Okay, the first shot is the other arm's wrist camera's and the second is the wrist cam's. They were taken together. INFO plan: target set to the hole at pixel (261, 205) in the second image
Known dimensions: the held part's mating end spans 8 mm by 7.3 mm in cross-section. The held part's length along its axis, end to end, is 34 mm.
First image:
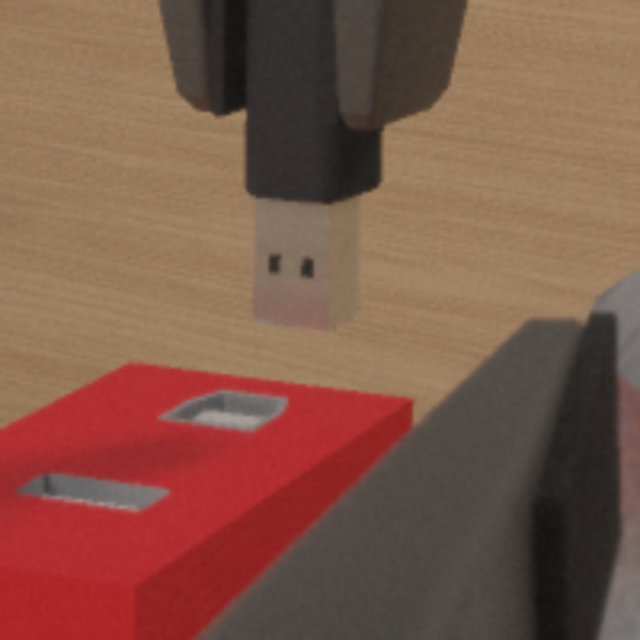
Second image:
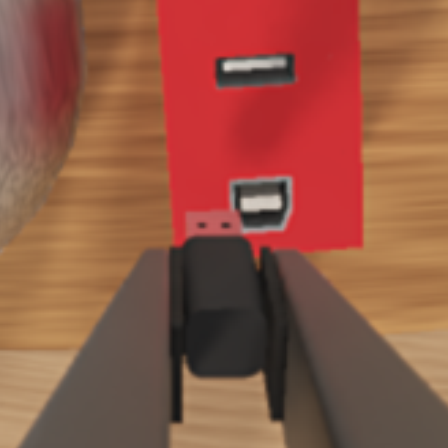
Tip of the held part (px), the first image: (312, 317)
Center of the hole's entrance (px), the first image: (230, 409)
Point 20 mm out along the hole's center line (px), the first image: (232, 202)
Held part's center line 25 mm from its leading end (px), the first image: (316, 52)
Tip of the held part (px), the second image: (211, 232)
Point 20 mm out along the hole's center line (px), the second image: (272, 254)
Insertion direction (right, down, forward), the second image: [0.00, -0.20, 0.98]
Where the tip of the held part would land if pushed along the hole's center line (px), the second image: (209, 208)
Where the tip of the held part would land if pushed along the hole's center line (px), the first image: (311, 420)
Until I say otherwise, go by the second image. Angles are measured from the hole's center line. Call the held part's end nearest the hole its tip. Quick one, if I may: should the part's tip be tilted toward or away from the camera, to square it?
Away
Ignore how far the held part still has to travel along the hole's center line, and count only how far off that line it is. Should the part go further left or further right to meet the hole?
right
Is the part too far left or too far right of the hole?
left
